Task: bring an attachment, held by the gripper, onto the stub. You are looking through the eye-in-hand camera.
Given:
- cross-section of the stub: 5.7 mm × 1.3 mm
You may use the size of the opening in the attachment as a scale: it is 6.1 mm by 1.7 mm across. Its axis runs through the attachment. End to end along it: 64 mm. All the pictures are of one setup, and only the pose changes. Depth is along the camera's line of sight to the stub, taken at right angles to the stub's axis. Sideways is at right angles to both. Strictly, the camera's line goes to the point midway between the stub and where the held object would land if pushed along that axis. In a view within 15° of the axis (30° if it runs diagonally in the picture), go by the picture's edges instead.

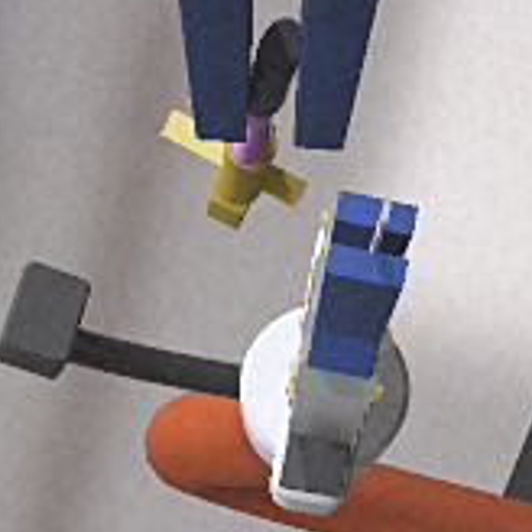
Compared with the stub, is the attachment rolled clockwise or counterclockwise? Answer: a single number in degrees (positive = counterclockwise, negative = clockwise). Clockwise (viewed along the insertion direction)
-14.5
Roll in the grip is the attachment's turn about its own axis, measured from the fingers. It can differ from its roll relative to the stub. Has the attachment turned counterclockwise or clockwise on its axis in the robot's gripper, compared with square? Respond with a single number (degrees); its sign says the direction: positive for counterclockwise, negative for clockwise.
-22.7
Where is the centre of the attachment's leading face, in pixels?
(234, 197)
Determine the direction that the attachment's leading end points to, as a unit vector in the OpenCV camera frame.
[-0.20, 0.07, 0.98]

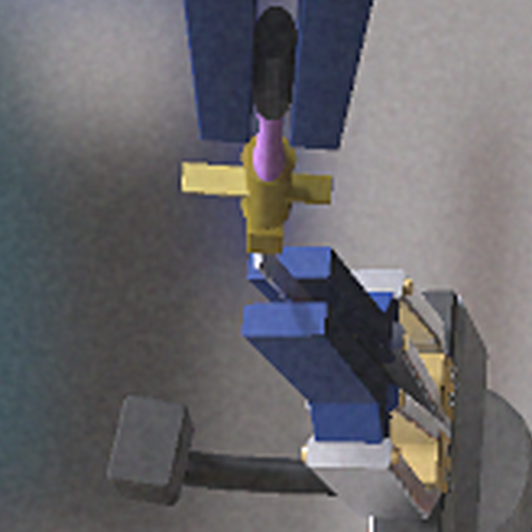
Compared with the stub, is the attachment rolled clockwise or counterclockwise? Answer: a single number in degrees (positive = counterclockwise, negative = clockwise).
2.4
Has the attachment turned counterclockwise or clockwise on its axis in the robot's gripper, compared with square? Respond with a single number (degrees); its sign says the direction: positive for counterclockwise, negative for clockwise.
0.0
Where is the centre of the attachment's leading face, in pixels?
(265, 226)
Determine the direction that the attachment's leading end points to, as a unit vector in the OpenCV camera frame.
[-0.10, 0.19, 0.98]

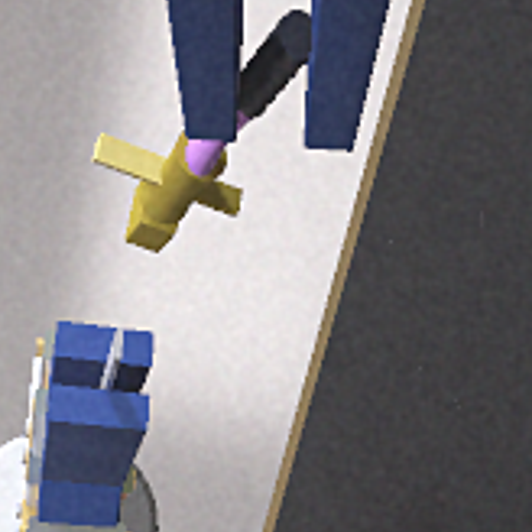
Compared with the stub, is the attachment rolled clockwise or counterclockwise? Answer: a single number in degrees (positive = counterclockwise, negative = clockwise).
-7.1
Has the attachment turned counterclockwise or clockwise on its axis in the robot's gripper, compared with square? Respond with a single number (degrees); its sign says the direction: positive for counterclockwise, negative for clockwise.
-6.6
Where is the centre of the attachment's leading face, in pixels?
(147, 221)
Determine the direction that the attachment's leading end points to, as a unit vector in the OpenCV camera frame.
[-0.47, 0.19, 0.86]
